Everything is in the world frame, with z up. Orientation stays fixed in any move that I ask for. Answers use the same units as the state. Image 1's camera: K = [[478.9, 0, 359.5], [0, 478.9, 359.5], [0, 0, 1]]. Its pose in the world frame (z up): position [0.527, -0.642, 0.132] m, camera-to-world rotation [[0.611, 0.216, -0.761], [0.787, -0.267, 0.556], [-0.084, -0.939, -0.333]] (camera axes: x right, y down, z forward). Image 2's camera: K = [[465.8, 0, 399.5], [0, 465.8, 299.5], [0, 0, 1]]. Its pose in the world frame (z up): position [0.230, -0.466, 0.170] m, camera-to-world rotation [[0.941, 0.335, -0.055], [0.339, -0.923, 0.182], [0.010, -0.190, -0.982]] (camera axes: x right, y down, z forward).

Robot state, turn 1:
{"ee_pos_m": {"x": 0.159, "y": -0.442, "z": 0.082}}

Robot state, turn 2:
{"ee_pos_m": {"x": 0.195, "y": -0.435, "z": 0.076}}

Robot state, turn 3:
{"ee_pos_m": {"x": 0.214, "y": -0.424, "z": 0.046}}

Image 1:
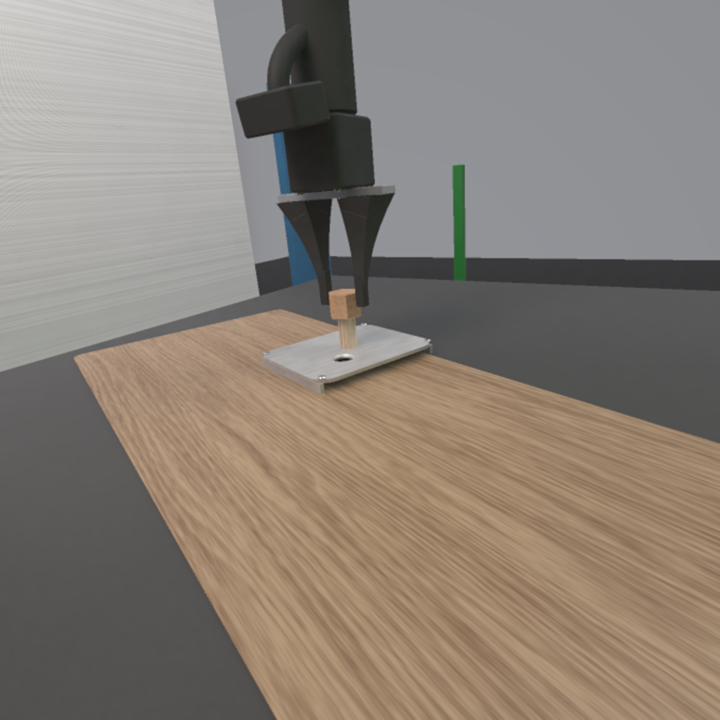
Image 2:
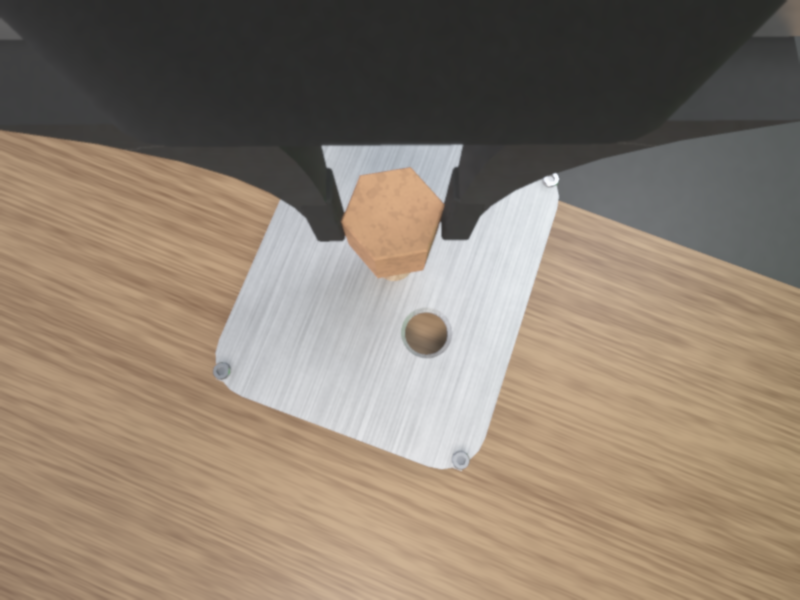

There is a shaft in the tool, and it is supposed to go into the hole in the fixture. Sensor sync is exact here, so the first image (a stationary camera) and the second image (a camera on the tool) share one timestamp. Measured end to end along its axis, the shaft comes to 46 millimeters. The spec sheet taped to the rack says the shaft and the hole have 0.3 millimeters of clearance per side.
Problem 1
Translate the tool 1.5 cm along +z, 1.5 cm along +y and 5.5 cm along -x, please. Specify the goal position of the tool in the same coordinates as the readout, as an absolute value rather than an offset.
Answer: {"x": 0.159, "y": -0.409, "z": 0.061}
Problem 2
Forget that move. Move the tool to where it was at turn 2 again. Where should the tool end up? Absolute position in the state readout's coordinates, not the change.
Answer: {"x": 0.195, "y": -0.435, "z": 0.076}
